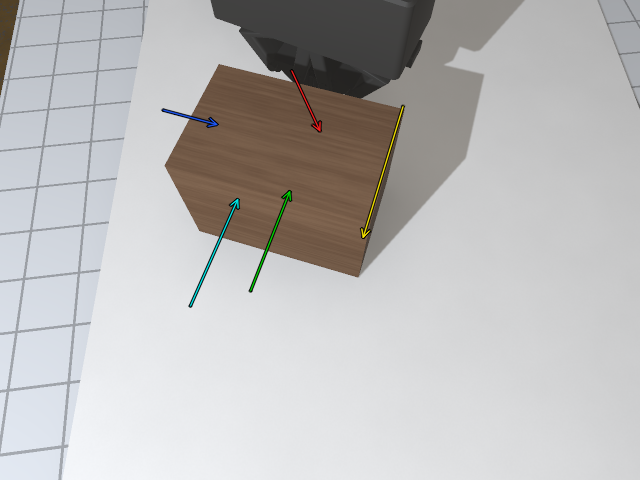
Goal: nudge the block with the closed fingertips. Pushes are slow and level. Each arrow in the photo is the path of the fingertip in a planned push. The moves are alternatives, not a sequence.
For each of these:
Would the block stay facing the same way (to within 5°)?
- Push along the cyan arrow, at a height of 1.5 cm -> No.
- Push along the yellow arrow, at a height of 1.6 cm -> No.
